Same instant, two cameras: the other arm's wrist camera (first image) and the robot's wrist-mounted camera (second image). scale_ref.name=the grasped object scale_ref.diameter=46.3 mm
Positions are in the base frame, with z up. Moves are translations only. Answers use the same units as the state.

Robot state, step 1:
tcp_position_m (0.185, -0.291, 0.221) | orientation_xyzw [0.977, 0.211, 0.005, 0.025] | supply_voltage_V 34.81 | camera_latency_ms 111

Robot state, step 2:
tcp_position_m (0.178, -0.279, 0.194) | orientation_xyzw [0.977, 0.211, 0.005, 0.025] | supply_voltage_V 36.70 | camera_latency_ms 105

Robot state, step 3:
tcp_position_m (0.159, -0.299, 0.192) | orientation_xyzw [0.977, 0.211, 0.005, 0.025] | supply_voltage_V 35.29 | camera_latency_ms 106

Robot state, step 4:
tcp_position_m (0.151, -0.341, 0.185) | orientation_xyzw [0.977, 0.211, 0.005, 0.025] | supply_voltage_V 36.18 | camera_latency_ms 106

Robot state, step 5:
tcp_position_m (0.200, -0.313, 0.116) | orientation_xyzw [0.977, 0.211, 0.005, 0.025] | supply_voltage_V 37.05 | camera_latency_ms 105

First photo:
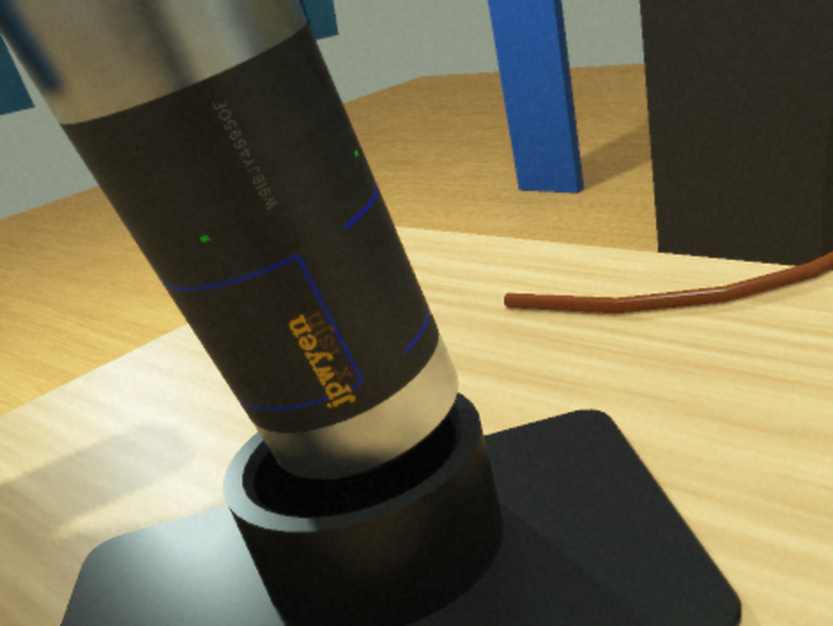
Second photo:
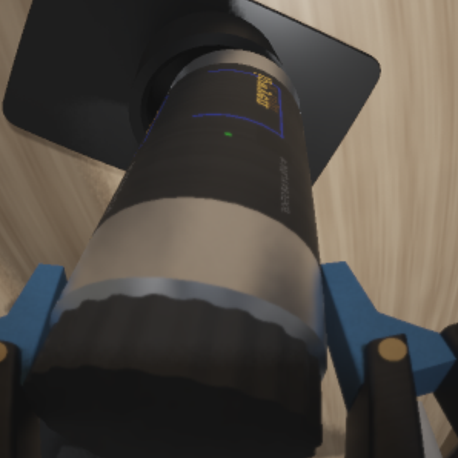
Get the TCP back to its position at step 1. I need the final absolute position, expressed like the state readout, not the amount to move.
(0.185, -0.291, 0.221)
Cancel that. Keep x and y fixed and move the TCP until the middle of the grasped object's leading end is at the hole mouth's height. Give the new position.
(0.200, -0.313, 0.112)
